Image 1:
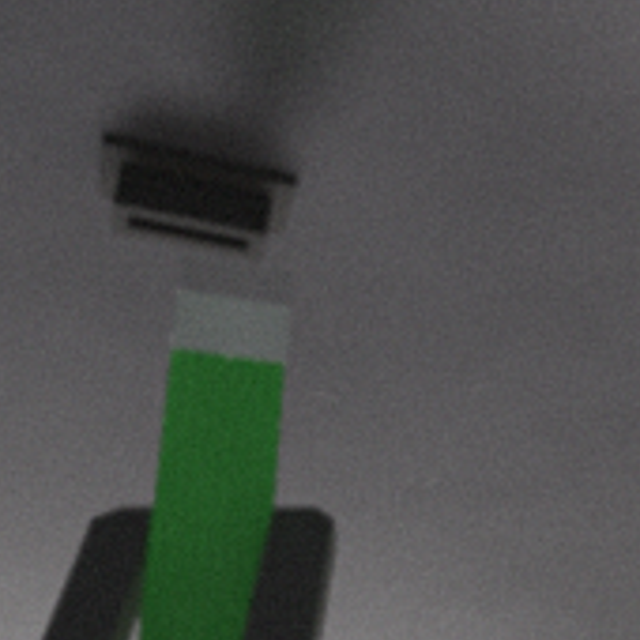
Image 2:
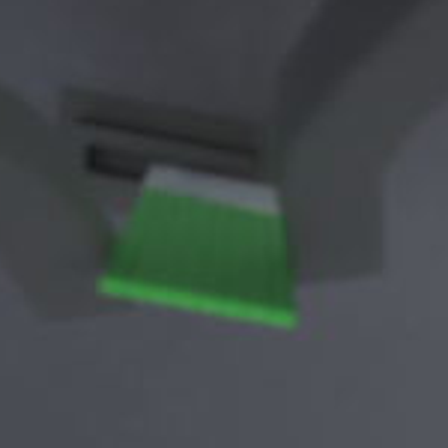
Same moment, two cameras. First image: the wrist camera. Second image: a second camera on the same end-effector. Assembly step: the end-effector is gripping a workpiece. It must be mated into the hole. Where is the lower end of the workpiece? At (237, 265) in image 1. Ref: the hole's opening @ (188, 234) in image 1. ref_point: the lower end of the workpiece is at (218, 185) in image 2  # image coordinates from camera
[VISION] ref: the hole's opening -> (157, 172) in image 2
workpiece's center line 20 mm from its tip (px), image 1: (219, 455)
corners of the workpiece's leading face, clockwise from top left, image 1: (182, 253), (292, 270), (290, 276), (181, 259)
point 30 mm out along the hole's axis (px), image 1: (134, 522)
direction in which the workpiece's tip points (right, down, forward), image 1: [0.00, -0.92, 0.39]
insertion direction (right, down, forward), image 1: [0.05, -0.90, 0.42]
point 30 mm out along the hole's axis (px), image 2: (100, 227)
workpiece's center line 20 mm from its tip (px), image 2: (210, 231)
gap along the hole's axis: 2.4 mm
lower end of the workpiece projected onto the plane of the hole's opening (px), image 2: (221, 181)
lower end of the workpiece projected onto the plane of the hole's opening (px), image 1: (240, 244)
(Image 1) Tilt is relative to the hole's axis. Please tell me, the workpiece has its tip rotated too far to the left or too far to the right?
Too far to the left.
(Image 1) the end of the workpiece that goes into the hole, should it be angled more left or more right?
right
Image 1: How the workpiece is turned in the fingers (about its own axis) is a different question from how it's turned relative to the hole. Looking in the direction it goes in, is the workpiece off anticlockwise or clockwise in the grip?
clockwise
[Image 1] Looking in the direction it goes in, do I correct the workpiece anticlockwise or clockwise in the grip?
anticlockwise
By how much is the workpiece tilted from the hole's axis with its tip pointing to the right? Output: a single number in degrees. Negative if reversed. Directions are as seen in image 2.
-3
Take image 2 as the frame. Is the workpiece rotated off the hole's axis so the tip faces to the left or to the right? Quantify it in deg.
3° left
